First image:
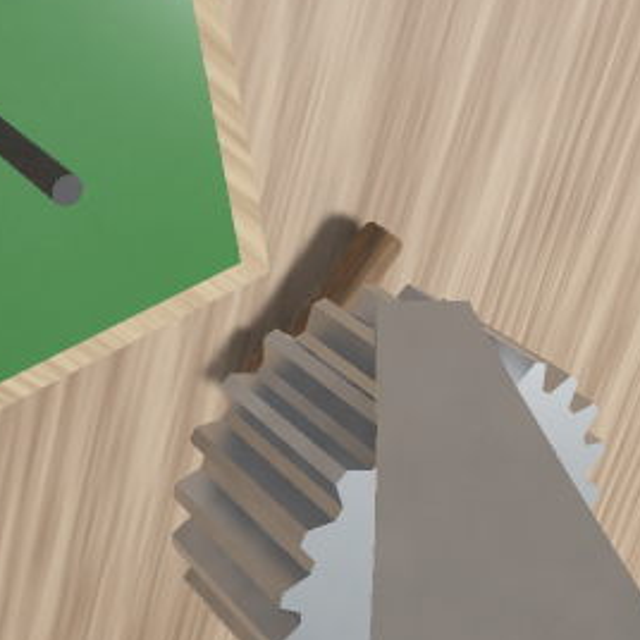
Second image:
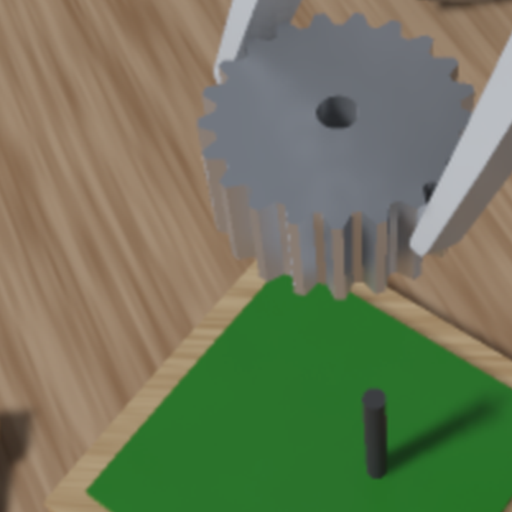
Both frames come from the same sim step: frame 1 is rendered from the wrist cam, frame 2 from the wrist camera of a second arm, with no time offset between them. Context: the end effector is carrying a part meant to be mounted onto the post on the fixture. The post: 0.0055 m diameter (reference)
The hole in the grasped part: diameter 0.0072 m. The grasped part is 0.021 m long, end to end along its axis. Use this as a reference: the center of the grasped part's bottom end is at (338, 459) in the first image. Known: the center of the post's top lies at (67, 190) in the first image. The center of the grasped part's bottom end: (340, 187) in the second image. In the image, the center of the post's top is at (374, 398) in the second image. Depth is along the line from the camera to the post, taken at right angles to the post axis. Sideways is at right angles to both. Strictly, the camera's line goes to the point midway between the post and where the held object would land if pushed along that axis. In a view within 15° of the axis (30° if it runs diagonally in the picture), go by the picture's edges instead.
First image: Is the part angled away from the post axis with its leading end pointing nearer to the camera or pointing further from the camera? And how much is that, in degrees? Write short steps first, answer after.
If it were straight, the part would be seen about 52° from end-on
It's seen about 51° from end-on
Its rear end leans 52 - 51 = 1° nearer to the camera, so its leading end points further from the camera
Answer: 1 degree further

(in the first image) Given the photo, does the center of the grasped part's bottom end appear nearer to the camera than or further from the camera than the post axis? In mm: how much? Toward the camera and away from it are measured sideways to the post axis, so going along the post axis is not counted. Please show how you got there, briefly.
The first image: leading end at (338, 459), post at (67, 190)
The second image: leading end at (340, 187), post at (374, 398)
Let g be the gap along the axis, d the offset away from the first image's camera, and s the offset downward in the first image
s ≈ 4.5 mm
In the first image it looks 45.1 mm out along the axis: 0.56 g + 0.83 d - 0.02 s = 45.1
In the second image it looks -4.8 mm across the axis (right is positive): -0.99 d + 0.13 s = -4.8
Solving: g = 72.6 mm, d = 5.4 mm
Answer: 5.4 mm further

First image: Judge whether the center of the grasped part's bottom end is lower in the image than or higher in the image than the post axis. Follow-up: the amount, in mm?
4.5 mm lower

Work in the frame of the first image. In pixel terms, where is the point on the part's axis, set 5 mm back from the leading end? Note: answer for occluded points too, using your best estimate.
(363, 480)

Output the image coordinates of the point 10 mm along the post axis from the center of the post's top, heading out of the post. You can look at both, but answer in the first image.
(95, 213)

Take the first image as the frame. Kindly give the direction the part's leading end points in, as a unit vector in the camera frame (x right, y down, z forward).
[-0.56, -0.39, 0.73]

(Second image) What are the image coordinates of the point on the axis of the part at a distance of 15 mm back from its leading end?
(338, 134)

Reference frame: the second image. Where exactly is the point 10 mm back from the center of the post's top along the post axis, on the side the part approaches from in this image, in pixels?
(373, 378)

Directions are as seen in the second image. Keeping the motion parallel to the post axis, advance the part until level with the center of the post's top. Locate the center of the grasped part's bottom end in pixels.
(352, 379)

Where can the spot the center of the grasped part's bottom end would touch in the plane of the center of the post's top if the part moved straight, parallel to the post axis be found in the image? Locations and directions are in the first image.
(70, 229)
